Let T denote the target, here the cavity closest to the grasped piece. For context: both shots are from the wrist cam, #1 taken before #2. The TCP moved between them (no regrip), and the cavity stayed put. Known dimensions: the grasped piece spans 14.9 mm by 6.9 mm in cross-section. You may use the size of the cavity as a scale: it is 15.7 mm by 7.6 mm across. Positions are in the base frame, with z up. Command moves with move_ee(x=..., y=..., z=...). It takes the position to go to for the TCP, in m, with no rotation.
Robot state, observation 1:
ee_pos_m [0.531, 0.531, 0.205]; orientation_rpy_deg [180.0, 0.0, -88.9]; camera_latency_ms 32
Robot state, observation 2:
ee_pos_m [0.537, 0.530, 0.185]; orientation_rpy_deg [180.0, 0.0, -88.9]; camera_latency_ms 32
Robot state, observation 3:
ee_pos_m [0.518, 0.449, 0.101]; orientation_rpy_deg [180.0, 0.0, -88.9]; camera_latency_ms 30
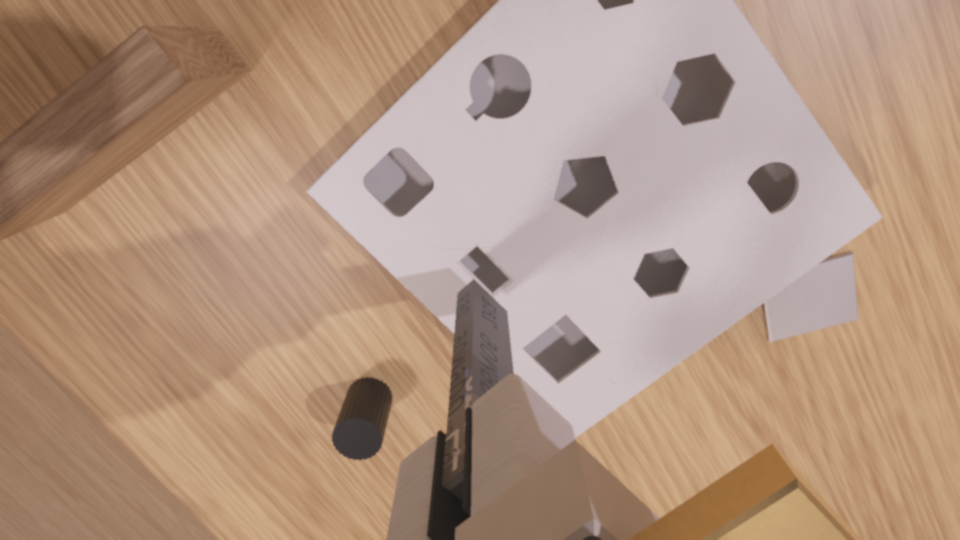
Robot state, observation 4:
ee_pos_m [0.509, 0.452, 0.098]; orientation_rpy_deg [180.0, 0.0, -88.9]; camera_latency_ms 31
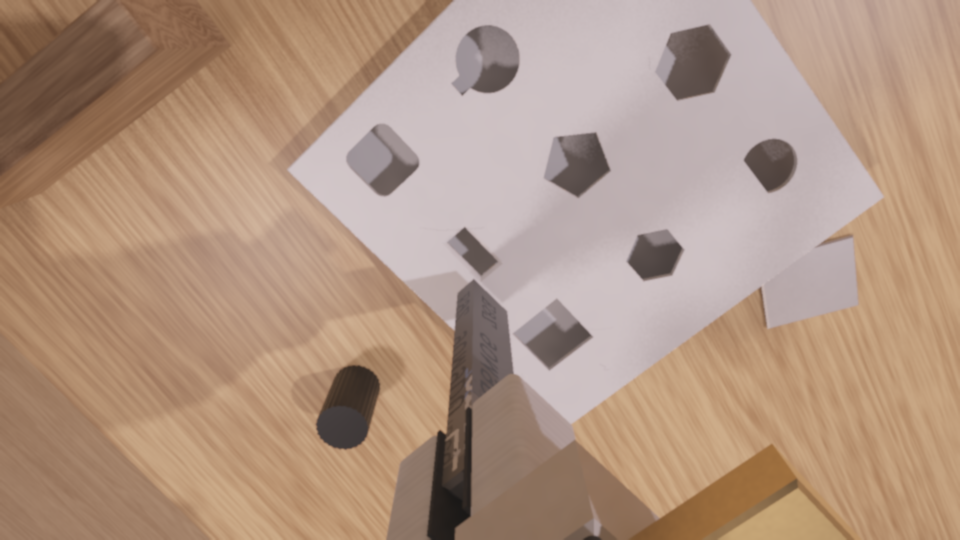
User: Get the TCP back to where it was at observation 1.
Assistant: move_ee(x=0.531, y=0.531, z=0.205)
